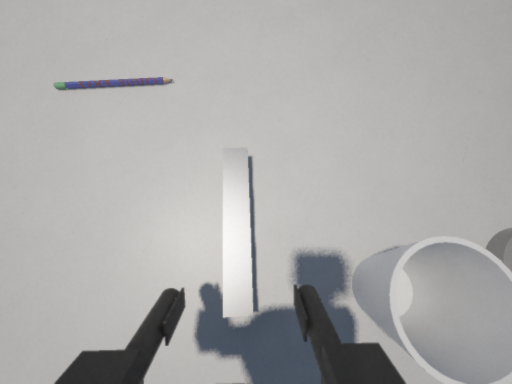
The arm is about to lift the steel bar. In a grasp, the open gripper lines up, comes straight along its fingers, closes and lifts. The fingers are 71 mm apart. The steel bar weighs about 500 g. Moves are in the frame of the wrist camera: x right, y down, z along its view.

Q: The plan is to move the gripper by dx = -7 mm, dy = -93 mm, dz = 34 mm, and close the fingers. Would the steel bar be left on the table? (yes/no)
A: yes
